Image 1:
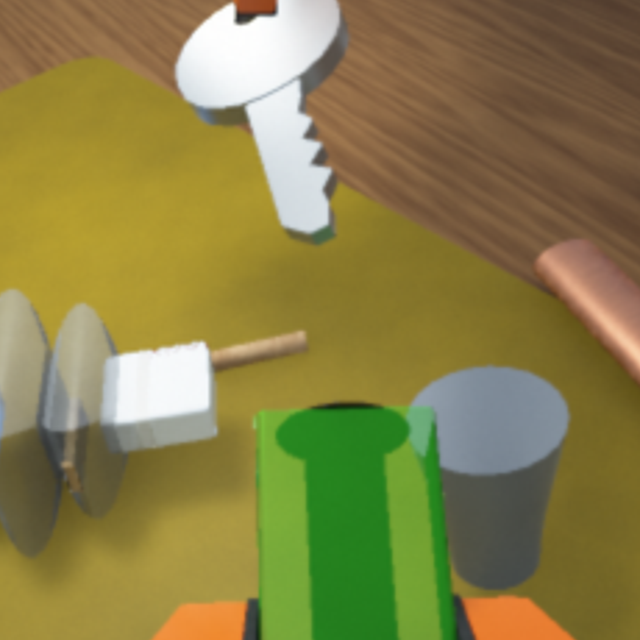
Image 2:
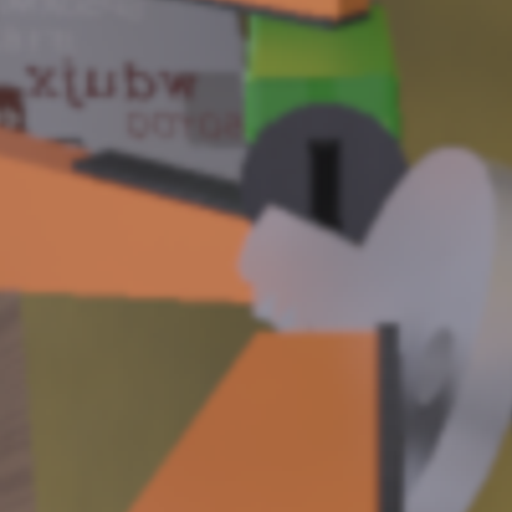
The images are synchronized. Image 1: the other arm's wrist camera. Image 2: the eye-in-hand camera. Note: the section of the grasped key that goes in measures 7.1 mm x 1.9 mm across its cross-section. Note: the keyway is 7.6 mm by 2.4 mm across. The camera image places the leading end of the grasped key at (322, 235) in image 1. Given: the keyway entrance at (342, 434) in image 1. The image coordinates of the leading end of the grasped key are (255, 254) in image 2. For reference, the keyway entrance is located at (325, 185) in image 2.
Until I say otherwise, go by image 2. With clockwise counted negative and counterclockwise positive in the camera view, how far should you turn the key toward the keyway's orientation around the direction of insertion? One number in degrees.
+22°
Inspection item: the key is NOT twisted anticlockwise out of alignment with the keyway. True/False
True
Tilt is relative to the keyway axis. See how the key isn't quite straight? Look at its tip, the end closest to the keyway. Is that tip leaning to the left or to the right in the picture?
Left
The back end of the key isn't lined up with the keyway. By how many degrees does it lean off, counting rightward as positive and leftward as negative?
+15°
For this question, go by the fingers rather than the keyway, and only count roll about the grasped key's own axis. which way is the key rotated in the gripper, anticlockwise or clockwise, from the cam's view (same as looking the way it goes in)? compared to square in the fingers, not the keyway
clockwise
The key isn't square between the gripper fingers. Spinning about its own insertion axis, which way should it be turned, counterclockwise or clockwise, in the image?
counterclockwise
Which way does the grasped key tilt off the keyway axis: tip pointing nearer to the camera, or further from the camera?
Further
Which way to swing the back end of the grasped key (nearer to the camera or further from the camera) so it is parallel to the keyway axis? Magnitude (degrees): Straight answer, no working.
10° further
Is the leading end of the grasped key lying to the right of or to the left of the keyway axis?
Left
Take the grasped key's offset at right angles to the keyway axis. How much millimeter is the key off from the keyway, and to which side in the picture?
5.0 mm to the left
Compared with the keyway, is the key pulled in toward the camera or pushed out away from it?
Pulled in
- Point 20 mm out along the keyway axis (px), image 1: (332, 265)
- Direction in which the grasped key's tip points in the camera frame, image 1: [0.19, 0.72, -0.67]
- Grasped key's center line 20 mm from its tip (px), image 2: (336, 302)
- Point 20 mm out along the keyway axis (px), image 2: (329, 268)
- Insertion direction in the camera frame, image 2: [-0.02, -0.24, 0.97]
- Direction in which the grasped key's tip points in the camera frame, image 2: [-0.27, -0.07, 0.96]
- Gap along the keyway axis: 20.2 mm
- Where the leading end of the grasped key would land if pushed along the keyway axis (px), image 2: (259, 172)
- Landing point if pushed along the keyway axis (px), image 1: (332, 410)
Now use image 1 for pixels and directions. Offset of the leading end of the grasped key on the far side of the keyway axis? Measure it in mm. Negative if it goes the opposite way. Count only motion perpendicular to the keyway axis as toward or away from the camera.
-5.0
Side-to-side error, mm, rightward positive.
-0.8 mm
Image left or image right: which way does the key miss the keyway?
Image left
